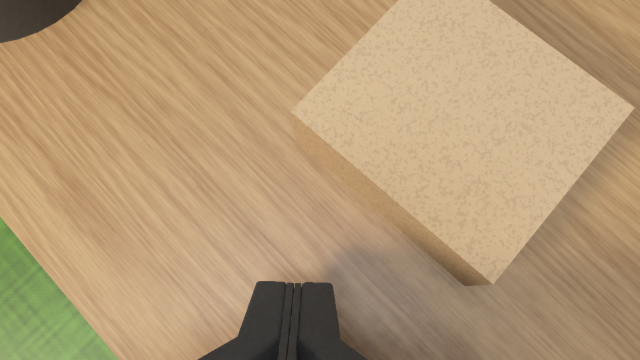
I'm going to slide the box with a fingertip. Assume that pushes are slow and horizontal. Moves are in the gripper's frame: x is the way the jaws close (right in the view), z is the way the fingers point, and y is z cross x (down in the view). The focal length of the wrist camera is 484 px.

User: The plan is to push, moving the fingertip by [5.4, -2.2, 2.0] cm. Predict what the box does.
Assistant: It slides, and turns counterclockwise by about 30° (seen from above).

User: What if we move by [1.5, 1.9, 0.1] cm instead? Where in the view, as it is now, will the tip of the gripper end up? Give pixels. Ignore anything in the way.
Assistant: [347, 348]
